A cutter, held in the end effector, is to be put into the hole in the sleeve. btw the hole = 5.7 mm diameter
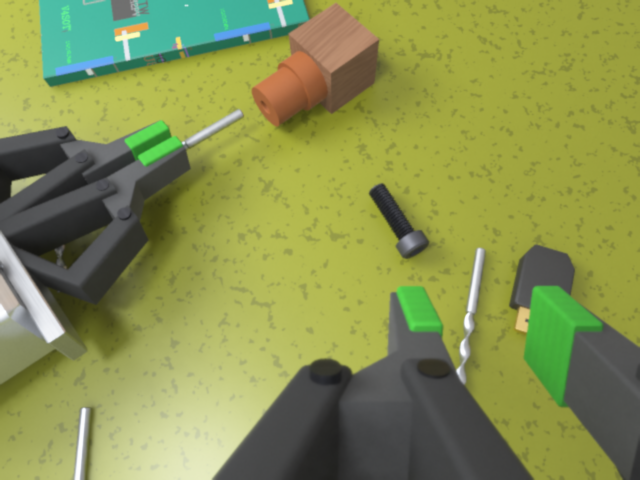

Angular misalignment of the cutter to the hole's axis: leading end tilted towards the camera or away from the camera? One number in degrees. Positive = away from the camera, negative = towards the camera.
-4
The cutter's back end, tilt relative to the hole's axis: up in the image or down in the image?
Up
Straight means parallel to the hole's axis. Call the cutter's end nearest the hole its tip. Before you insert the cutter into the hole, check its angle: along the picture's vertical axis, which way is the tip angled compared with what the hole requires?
Down
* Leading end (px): (241, 112)
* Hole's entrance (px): (265, 107)
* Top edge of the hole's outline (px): (261, 101)
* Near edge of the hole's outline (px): (266, 106)
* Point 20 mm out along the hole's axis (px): (228, 132)
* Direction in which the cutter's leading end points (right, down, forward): [0.82, -0.54, 0.18]
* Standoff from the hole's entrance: 10.0 mm
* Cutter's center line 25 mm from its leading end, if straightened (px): (193, 145)
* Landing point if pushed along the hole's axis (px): (260, 100)
